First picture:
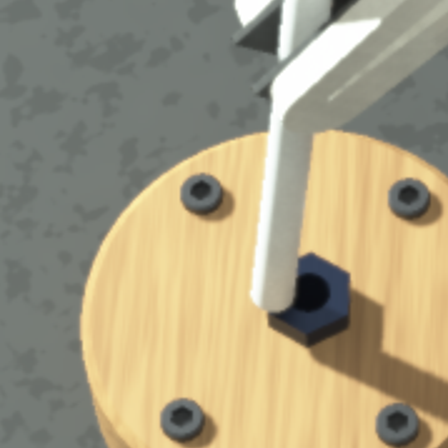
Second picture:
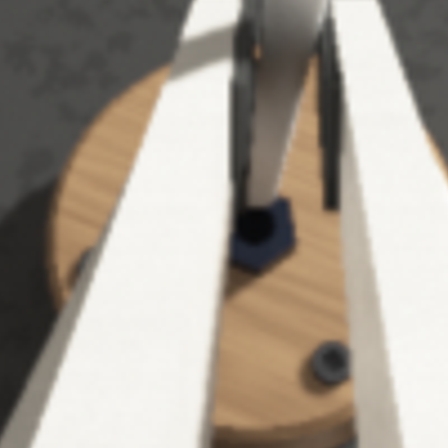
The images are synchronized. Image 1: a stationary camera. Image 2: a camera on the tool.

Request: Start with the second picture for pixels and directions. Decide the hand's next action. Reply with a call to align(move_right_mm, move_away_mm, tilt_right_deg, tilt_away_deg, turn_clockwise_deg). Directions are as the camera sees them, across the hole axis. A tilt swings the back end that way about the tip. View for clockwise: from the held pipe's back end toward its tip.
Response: align(-0.5, -5.3, -3, 9, 0)
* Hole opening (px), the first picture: [308, 292]
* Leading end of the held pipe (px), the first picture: [272, 294]
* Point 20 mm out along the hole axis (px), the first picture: [301, 226]
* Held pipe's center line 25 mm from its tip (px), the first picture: [284, 197]
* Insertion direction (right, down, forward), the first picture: [-0.01, 0.53, 0.85]
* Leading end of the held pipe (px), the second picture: [258, 187]
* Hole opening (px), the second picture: [254, 225]
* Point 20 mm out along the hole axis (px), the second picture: [254, 172]
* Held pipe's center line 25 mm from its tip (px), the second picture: [267, 141]
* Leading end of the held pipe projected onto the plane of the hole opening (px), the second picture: [258, 192]
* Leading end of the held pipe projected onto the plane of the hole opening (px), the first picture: [273, 301]
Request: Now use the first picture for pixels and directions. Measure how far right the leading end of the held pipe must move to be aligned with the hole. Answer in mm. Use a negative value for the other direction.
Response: 5
